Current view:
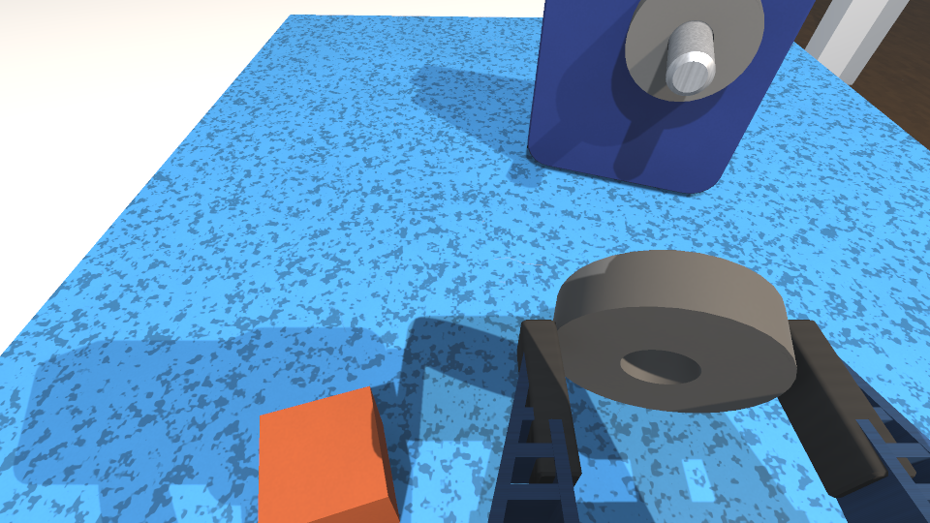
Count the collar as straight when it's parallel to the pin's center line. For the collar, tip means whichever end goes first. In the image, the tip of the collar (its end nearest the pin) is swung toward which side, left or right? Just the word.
left
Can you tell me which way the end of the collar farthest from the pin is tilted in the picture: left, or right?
Right
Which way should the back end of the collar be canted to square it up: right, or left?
It should be canted left.
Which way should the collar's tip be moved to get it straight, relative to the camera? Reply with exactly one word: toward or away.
away
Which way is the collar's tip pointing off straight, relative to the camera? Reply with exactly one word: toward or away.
toward
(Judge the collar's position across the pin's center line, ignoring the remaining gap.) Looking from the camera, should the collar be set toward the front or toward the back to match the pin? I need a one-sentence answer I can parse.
It should be set toward the front.
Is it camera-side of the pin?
No.
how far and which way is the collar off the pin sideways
4.9 mm left
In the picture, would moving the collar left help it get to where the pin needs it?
No
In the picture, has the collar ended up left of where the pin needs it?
Yes
